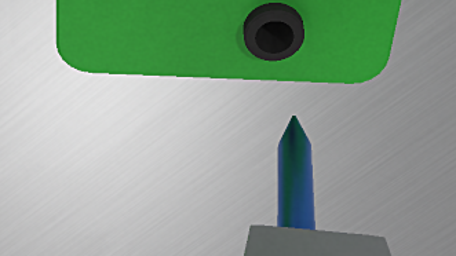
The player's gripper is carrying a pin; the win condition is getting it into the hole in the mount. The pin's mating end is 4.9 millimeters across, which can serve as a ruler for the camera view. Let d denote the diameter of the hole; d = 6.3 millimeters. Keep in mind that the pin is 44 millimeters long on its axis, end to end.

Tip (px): (294, 117)
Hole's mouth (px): (274, 37)
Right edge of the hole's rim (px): (293, 34)
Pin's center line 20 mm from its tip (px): (295, 207)
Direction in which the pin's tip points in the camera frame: [-0.03, -0.43, 0.90]
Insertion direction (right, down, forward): [-0.11, -0.47, 0.88]
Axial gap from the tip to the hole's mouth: 0.0110 m
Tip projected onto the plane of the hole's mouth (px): (287, 74)
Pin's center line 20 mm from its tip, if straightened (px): (308, 212)
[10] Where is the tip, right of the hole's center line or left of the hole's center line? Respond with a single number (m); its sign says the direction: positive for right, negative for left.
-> 0.0012
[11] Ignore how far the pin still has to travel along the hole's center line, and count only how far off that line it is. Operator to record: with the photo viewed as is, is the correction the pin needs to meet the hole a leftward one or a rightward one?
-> Leftward
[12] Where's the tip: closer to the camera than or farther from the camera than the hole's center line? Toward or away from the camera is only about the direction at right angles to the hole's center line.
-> Farther
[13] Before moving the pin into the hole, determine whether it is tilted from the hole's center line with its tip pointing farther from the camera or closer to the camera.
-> Farther
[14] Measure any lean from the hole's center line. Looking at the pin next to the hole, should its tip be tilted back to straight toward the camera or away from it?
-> Its tip should be tilted back toward the camera.
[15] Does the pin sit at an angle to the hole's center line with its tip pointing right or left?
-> Right
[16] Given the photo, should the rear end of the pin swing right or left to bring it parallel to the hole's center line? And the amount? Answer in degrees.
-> Right, 5 degrees
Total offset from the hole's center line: 0.0079 m
